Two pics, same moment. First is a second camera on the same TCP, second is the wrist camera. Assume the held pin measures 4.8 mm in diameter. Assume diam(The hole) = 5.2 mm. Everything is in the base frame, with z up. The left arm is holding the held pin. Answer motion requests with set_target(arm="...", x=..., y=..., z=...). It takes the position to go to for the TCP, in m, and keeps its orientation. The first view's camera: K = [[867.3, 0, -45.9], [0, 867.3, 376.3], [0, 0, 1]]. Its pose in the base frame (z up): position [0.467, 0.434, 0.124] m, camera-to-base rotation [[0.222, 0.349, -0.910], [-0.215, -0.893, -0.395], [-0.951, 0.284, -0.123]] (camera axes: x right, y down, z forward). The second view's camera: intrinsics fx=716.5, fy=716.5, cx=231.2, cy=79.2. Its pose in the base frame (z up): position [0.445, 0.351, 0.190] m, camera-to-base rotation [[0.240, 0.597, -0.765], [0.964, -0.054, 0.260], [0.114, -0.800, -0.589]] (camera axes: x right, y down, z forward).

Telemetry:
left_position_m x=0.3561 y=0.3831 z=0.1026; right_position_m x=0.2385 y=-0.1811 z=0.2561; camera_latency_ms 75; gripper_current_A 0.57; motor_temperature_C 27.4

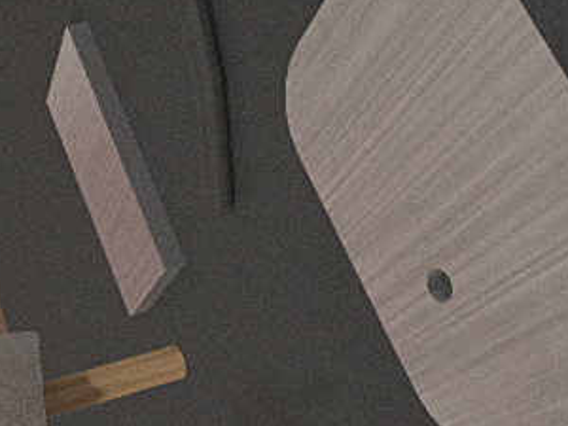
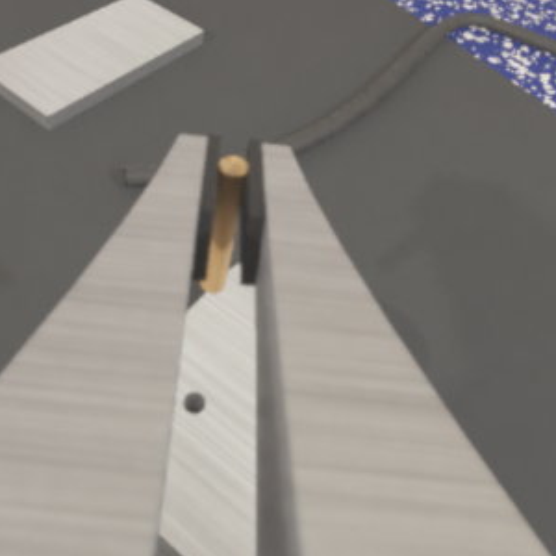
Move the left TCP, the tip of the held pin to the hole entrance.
set_target(arm="left", x=0.3569, y=0.3828, z=0.0614)
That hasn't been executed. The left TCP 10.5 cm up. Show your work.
Now at x=0.3561 y=0.3831 z=0.1026
Move by x=0.0000 y=0.0000 z=0.1050
x: 0.3561 + 0.0000 = 0.3561
y: 0.3831 + 0.0000 = 0.3831
z: 0.1026 + 0.1050 = 0.2076
Answer: set_target(arm="left", x=0.3561, y=0.3831, z=0.2076)
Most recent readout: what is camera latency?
75 ms
